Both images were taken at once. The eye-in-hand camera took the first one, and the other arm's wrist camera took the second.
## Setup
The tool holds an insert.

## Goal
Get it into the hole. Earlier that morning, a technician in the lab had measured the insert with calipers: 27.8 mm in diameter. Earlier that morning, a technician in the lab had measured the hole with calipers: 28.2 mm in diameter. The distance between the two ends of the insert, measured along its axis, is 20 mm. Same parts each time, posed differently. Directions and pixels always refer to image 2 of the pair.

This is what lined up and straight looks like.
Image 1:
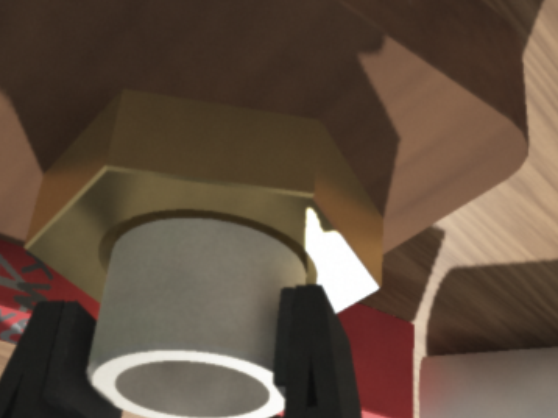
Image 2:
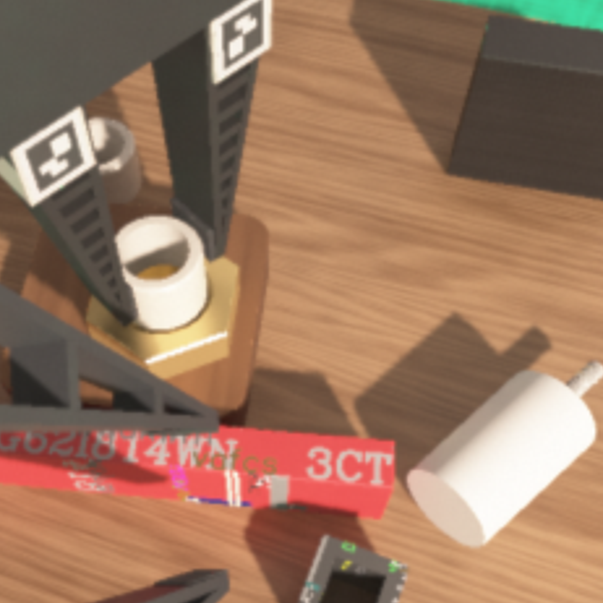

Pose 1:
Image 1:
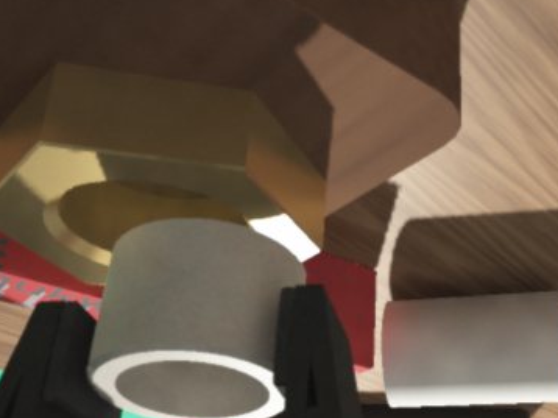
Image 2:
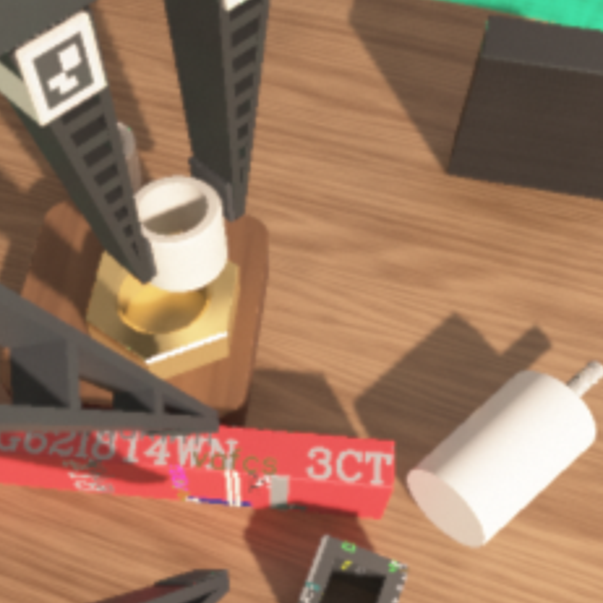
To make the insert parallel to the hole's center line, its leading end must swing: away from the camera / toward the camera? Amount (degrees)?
Away, 5°

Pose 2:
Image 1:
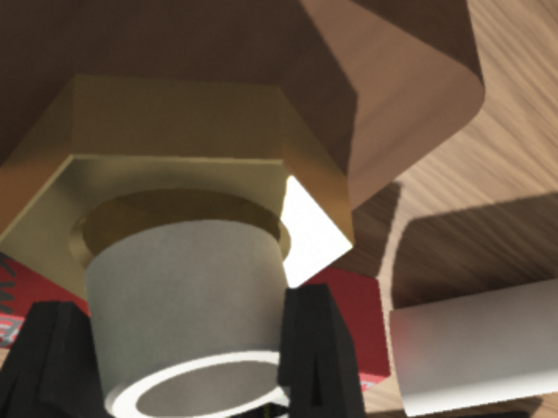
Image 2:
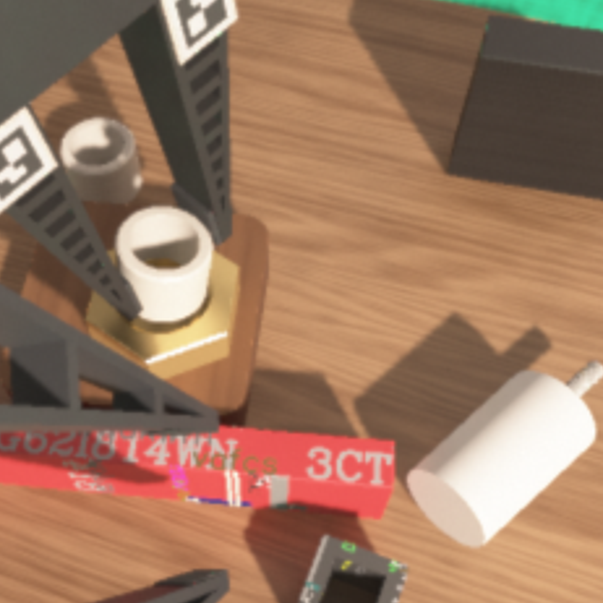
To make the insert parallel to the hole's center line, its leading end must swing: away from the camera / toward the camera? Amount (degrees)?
0°
